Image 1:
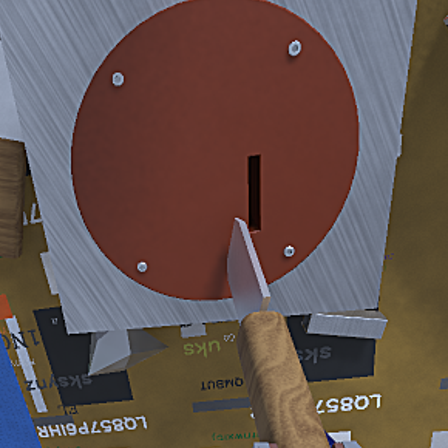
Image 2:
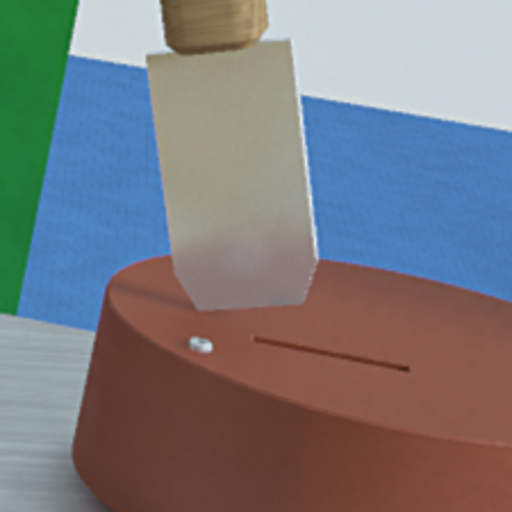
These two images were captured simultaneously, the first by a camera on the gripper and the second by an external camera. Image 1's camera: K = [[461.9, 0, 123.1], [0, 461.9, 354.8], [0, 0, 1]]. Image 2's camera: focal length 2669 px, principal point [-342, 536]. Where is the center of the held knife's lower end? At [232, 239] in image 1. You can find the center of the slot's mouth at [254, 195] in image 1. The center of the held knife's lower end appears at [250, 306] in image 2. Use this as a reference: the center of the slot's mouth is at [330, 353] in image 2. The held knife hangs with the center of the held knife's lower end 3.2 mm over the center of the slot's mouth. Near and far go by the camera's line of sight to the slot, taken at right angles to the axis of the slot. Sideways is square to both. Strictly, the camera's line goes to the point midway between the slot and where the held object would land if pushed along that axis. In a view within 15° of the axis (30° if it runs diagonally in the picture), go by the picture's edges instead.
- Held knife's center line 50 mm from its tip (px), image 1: [258, 327]
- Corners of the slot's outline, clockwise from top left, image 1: [248, 156], [259, 155], [260, 230], [249, 232]
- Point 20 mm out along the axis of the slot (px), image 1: [262, 206]
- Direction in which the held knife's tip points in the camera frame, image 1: [-0.01, -0.74, 0.67]
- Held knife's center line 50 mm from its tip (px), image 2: [218, 44]
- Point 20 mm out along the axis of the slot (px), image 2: [356, 248]
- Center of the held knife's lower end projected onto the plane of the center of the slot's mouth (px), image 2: [246, 323]
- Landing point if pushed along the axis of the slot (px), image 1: [231, 237]
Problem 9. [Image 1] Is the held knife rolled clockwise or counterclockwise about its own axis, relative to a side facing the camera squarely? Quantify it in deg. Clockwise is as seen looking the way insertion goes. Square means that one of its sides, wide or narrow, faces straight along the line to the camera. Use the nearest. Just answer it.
Clockwise, 23°
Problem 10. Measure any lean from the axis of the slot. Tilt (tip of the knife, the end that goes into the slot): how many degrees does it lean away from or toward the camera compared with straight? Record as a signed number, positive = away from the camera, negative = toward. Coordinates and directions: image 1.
-19°
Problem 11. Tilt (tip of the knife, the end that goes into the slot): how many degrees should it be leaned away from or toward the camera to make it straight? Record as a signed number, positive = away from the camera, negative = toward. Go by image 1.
19°
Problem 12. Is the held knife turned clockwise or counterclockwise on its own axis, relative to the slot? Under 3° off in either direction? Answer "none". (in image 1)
Clockwise
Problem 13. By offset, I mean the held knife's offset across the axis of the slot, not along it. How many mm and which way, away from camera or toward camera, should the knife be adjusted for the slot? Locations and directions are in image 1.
11 mm toward the camera.
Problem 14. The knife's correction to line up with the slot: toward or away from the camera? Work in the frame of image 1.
Toward
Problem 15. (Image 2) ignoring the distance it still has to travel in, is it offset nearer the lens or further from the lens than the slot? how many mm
further from the lens, 8 mm
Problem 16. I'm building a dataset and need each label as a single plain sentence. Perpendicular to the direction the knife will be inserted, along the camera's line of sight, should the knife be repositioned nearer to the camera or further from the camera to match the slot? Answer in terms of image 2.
It should be repositioned nearer to the camera.
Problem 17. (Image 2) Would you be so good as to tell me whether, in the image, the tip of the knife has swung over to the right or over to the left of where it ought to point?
It has swung 19° over to the right.
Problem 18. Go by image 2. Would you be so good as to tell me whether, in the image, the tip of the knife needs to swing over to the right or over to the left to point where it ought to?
It needs to swing 19° over to the left.
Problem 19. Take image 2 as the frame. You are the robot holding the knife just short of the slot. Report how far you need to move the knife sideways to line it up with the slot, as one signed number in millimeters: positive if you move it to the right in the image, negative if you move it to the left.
+16 mm
